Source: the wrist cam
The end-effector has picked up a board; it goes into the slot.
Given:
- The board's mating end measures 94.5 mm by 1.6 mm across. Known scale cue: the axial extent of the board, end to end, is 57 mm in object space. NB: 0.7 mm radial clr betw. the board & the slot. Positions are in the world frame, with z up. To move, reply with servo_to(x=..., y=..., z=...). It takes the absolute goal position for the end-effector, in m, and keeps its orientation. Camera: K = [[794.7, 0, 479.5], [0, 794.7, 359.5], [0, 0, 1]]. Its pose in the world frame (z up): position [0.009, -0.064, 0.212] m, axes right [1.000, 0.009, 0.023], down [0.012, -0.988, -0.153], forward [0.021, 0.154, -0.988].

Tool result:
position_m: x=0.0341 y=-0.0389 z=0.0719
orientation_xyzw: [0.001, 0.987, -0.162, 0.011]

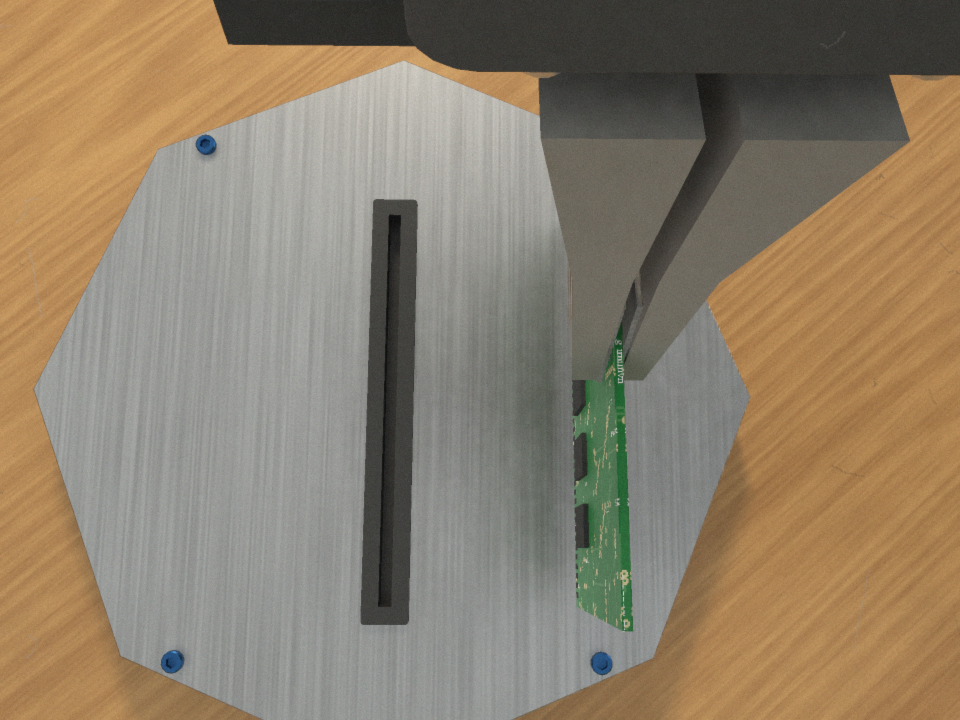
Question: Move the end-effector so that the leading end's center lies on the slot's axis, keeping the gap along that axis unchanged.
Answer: servo_to(x=-0.0098, y=-0.0405, z=0.0719)
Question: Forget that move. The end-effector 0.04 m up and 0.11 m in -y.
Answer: servo_to(x=0.0341, y=-0.1489, z=0.1119)
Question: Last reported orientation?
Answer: [0.001, 0.987, -0.162, 0.011]
